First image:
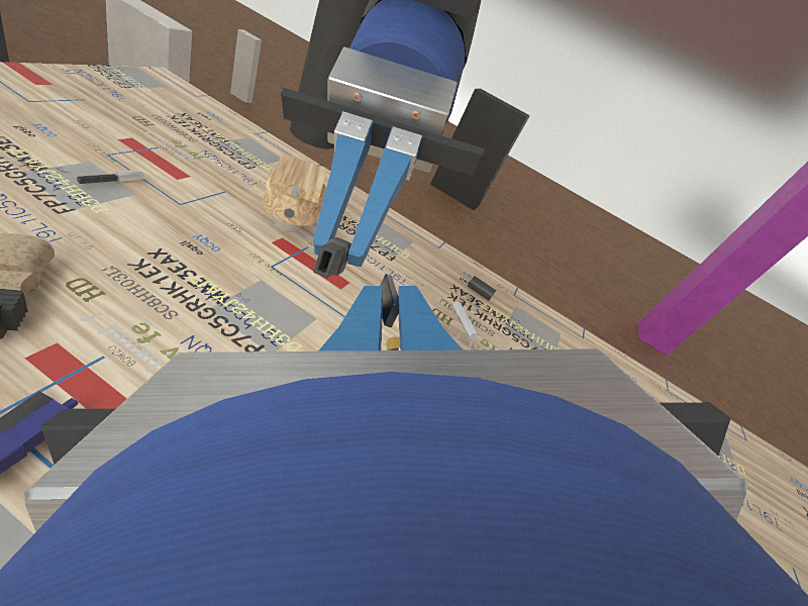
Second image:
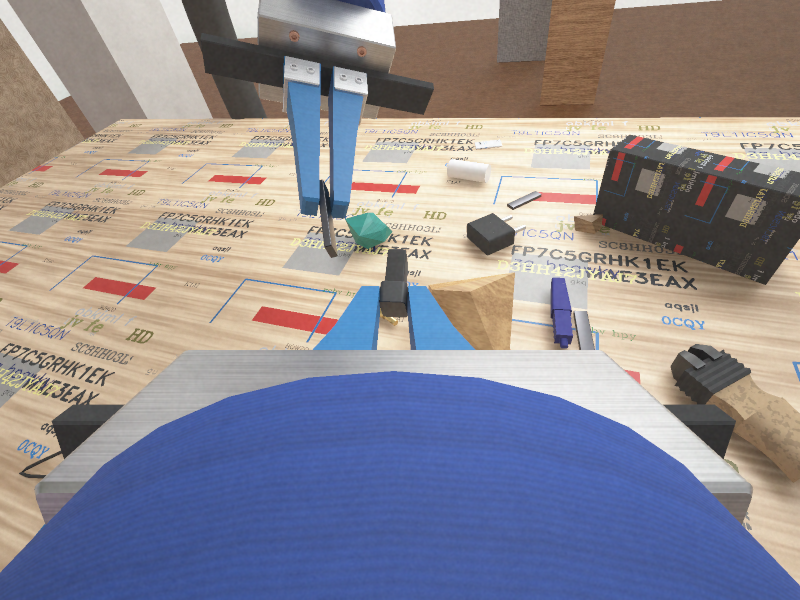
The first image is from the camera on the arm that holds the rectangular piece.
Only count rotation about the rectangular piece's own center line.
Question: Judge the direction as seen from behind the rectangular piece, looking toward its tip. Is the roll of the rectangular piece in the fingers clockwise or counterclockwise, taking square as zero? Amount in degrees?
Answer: clockwise, 25.5°
